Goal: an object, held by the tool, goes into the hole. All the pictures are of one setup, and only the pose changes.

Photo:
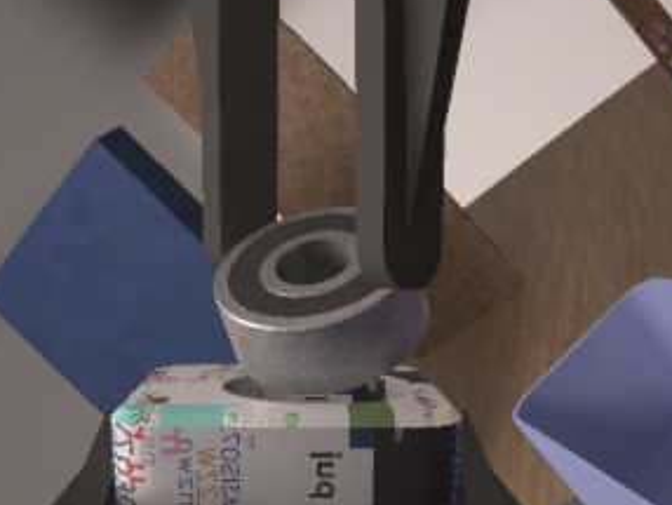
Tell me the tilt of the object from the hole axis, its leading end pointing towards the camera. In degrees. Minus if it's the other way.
-32
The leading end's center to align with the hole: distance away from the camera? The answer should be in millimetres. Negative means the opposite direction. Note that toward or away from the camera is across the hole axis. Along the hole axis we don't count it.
+3.7
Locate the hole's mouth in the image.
[319, 384]
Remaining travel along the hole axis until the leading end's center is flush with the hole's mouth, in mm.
9.8 mm

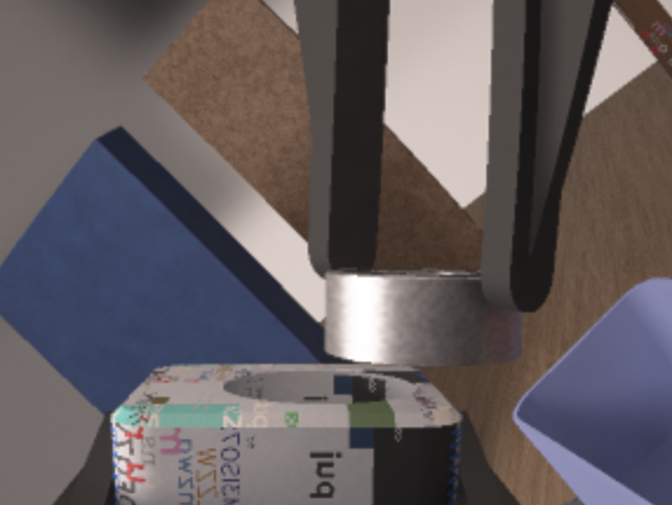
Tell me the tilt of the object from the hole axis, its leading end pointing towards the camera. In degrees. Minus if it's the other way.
0
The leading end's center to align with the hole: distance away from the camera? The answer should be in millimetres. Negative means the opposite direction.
+2.4
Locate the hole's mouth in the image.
[319, 384]
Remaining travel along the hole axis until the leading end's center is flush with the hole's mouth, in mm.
6.1 mm

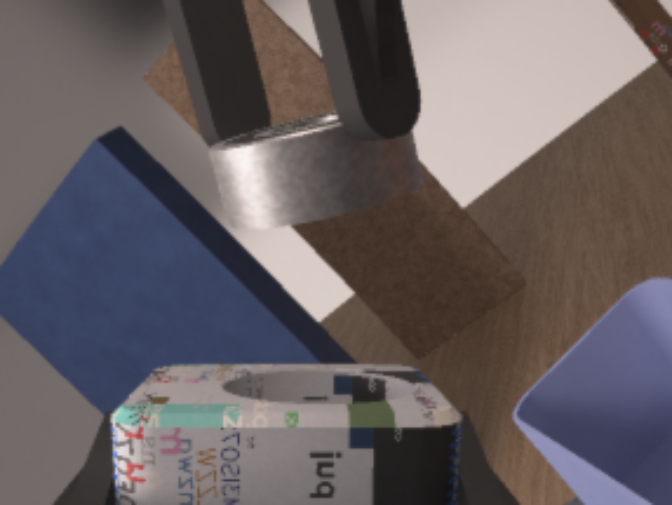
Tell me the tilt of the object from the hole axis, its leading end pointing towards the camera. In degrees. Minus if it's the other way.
-12
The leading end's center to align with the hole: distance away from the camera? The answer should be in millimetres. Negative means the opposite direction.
+2.4
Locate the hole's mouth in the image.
[319, 384]
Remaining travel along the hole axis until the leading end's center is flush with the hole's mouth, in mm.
29.2 mm

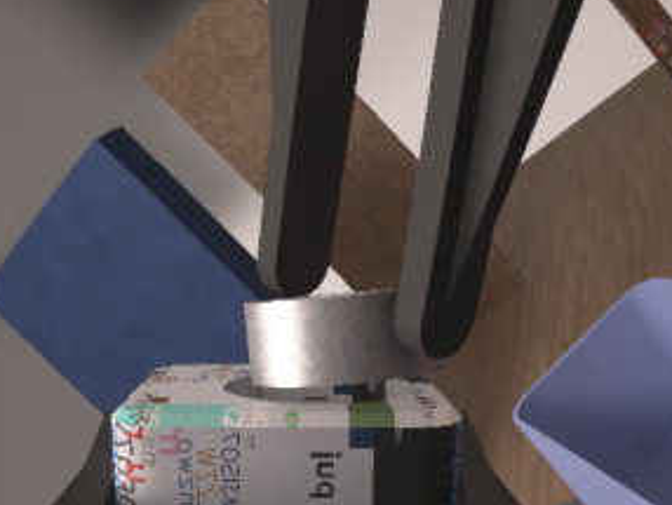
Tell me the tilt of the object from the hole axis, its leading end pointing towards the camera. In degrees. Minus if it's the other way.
+4
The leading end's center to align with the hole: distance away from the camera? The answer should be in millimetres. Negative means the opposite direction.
+5.0
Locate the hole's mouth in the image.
[319, 384]
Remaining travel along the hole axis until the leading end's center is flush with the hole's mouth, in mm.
2.8 mm

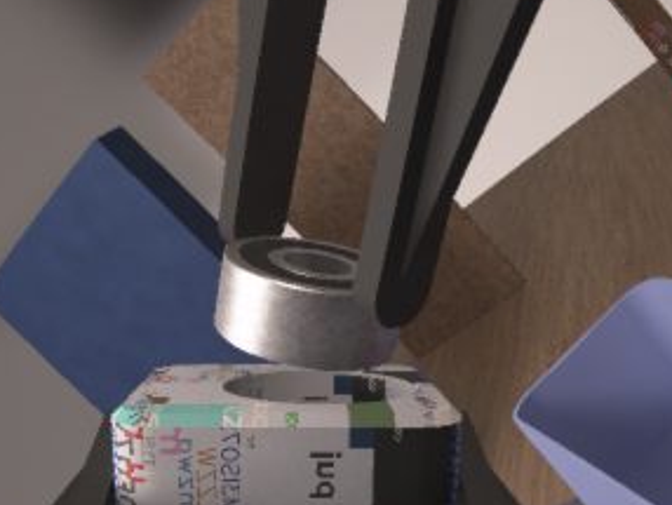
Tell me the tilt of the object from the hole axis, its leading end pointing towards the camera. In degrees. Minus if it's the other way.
-14
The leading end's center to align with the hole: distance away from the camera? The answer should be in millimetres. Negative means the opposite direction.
-6.4
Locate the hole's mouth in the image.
[319, 384]
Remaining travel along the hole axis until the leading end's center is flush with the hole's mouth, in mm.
7.5 mm

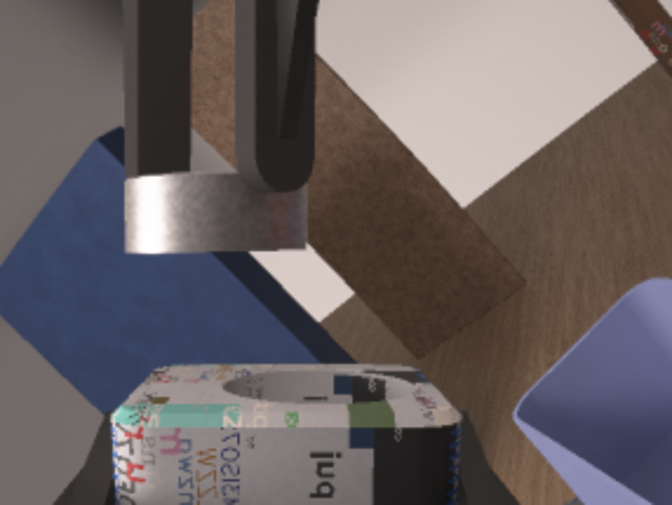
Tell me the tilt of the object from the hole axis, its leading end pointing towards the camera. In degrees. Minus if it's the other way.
0
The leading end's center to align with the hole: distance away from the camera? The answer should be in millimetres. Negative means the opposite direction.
-10.5
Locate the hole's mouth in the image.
[319, 384]
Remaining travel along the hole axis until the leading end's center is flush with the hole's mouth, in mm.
21.3 mm

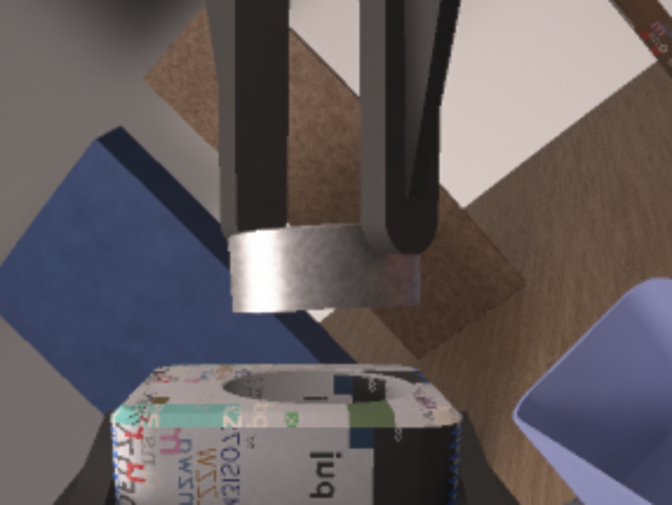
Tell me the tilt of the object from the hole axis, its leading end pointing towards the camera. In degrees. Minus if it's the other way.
+4
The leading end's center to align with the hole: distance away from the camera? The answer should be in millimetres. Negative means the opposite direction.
-3.3
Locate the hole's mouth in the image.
[319, 384]
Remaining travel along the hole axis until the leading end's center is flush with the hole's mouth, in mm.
12.2 mm

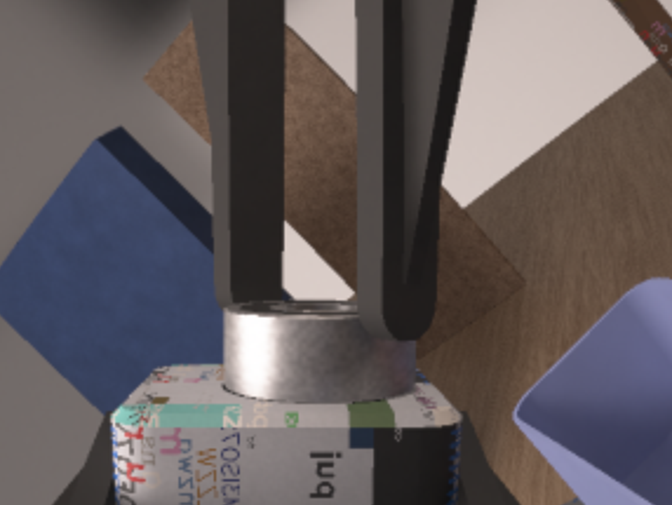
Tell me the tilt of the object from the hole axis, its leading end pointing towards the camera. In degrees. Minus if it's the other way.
0
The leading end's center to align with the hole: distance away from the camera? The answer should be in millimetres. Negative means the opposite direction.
0.0
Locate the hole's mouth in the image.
[319, 384]
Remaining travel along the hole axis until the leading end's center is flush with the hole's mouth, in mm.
0.2 mm
